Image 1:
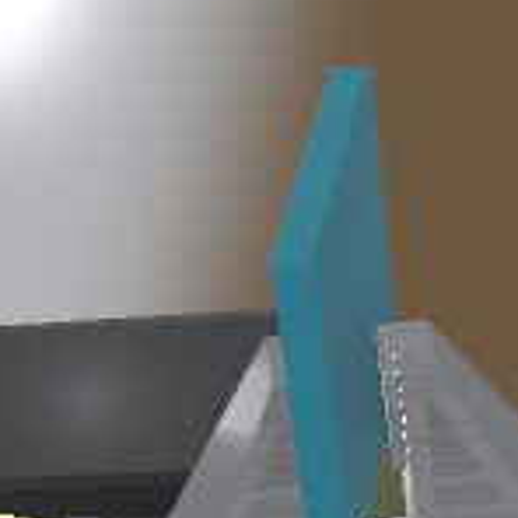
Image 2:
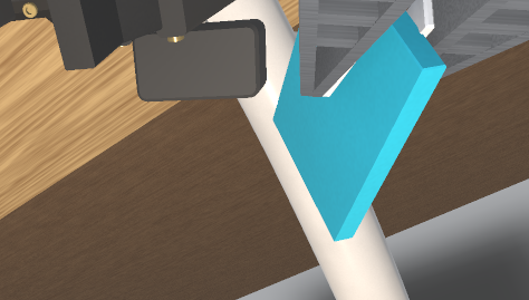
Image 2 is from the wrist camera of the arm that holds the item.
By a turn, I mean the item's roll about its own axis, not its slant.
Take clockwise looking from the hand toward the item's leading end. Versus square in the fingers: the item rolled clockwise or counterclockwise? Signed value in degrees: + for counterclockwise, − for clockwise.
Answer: 15.3

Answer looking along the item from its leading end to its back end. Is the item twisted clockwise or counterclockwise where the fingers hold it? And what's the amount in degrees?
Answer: Clockwise, 15.3°

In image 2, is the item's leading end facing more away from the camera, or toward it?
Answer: Away
